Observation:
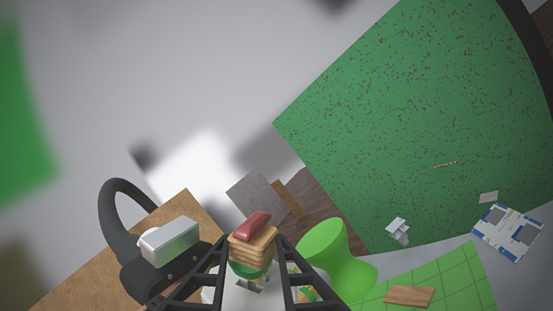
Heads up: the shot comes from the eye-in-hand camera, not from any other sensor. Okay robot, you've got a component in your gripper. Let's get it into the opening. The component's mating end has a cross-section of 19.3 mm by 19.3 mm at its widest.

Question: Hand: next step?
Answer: It's lined up and straight, so guide it straight in.
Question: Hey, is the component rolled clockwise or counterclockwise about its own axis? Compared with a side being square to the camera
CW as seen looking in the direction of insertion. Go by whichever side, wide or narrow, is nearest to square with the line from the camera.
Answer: Clockwise
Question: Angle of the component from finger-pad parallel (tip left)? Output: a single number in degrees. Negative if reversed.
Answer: 0
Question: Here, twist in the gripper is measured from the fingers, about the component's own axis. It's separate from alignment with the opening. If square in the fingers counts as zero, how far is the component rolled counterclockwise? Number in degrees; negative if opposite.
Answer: -29
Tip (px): (253, 277)
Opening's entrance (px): (253, 280)
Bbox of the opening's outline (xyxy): [237, 268, 270, 293]
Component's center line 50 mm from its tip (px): (253, 221)
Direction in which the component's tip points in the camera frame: [0.00, 0.95, 0.30]
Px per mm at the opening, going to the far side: 0.9
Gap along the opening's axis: 3 mm
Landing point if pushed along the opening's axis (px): (253, 280)
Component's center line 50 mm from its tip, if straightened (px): (253, 221)
